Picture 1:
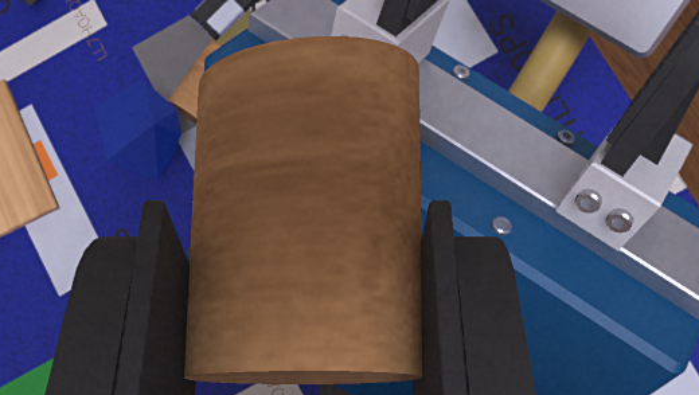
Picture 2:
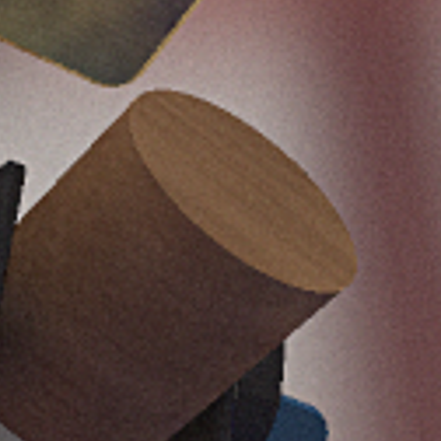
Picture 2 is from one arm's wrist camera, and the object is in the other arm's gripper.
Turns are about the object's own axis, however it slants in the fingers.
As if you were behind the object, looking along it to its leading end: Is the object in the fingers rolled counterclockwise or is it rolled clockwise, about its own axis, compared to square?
Counterclockwise
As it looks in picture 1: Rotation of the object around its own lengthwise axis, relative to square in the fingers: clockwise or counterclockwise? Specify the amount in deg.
19° counterclockwise
